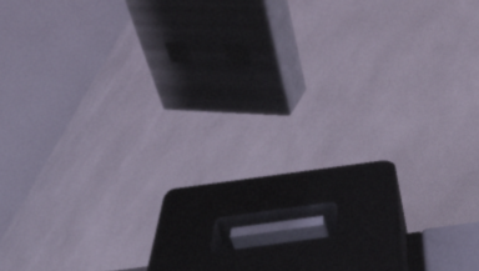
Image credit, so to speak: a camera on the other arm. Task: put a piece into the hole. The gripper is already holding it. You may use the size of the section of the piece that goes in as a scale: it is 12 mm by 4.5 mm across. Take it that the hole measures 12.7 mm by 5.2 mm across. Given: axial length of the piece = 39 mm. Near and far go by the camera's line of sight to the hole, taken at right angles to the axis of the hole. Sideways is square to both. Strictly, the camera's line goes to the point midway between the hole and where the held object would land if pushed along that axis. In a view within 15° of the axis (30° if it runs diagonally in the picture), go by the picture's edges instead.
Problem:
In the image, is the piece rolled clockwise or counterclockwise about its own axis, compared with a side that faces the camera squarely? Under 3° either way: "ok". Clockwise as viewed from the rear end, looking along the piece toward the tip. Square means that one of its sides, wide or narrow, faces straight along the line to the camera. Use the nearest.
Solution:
Clockwise
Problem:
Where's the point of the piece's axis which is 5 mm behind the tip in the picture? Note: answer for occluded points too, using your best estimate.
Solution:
x=220, y=48
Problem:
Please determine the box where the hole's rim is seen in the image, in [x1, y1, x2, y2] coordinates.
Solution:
[209, 201, 336, 252]
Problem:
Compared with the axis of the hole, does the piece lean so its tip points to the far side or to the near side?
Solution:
Near side
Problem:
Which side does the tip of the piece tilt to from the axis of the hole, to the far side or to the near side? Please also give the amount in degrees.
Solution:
2° to the near side
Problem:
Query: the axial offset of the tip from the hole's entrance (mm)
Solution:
14.9
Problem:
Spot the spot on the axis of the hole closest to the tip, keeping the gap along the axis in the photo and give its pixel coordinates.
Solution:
x=232, y=101
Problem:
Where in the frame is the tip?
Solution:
x=235, y=100
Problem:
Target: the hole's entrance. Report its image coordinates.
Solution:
x=274, y=226
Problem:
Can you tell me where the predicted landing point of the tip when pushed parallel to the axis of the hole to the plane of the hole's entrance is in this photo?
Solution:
x=277, y=225
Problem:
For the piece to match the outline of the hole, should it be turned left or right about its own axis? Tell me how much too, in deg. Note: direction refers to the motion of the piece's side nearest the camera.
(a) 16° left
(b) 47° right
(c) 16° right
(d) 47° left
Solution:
c
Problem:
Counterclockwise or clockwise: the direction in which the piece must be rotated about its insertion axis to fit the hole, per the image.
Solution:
counterclockwise
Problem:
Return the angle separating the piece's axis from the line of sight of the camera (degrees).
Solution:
62
